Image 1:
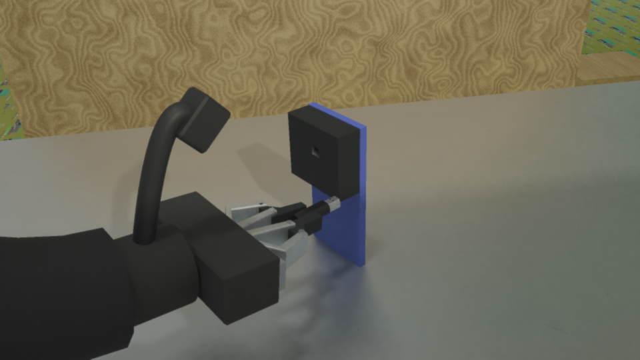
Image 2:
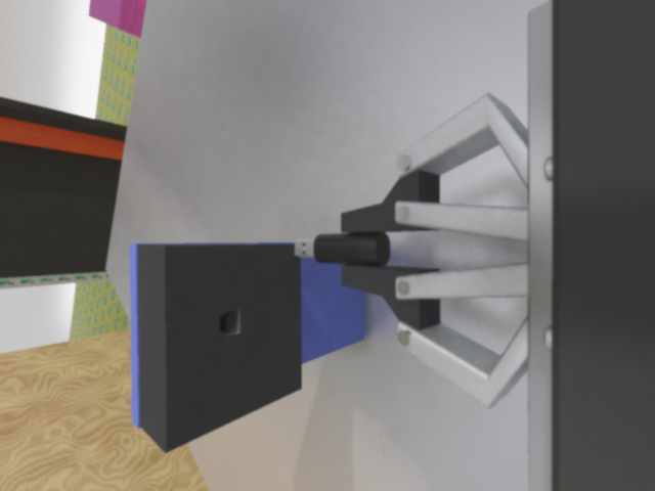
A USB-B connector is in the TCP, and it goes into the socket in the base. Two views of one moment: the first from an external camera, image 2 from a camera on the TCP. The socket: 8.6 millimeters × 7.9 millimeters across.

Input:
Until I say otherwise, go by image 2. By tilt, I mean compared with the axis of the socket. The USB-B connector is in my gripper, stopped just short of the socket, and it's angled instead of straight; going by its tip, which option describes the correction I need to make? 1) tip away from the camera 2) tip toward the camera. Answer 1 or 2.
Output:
1

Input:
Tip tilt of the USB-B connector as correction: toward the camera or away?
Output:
As correction, the tip should be tilted 2° away from the camera.

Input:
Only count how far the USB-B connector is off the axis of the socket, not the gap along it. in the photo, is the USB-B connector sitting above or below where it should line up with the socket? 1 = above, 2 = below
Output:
1

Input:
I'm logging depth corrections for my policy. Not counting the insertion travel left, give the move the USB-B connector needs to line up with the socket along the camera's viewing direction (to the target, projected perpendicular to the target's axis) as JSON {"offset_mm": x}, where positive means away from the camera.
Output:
{"offset_mm": -28.7}

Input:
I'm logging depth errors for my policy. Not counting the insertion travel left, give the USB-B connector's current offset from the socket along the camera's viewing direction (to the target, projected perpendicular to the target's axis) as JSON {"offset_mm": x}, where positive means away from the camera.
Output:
{"offset_mm": 28.7}
